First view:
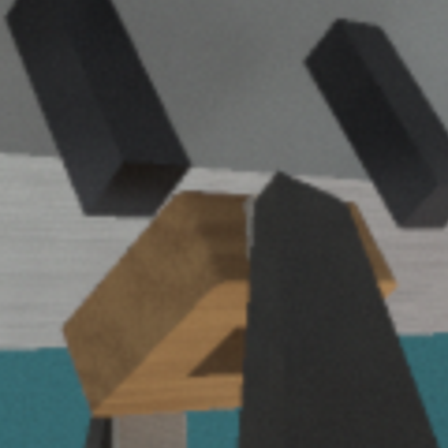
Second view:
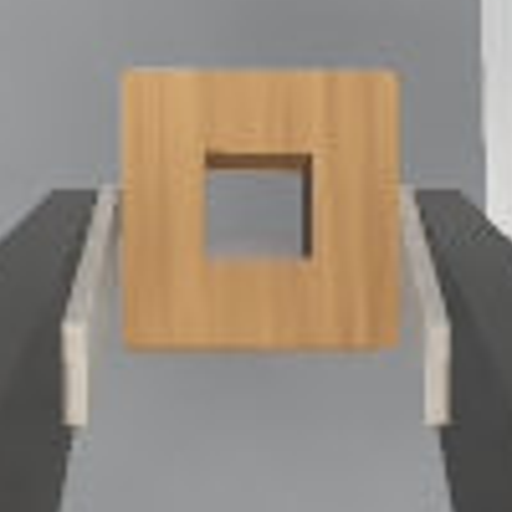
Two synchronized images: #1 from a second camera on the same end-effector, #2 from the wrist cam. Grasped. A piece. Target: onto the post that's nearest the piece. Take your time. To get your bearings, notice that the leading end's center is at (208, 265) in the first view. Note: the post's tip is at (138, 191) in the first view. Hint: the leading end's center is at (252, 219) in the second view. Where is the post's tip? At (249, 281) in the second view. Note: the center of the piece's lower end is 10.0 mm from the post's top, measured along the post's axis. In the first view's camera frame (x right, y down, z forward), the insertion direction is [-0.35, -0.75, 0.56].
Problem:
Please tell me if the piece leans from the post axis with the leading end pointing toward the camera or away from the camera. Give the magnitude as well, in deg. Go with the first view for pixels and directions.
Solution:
toward, 2°

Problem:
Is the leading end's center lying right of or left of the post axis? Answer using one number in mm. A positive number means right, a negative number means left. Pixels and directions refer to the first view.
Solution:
3.6

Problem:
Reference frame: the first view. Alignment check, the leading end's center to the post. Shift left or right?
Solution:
left

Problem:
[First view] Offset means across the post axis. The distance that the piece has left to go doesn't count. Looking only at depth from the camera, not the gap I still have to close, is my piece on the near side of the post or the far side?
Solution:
It's on the far side.

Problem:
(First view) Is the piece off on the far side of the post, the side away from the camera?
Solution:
Yes

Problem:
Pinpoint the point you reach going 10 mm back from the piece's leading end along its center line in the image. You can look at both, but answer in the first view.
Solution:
(242, 343)

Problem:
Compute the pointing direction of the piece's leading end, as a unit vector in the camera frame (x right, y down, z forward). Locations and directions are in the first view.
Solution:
[-0.33, -0.77, 0.54]

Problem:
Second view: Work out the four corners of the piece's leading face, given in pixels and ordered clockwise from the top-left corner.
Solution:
(122, 89), (381, 92), (383, 351), (119, 350)

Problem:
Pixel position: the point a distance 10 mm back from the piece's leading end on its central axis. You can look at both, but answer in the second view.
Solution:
(258, 206)

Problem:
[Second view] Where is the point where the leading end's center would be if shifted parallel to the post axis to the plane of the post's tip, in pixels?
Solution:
(250, 230)

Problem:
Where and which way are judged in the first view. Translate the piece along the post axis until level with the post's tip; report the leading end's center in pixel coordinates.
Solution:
(175, 194)

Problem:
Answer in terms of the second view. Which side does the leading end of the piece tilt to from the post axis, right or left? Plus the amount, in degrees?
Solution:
left, 2°

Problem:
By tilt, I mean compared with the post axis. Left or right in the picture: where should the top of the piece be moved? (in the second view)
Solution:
Left
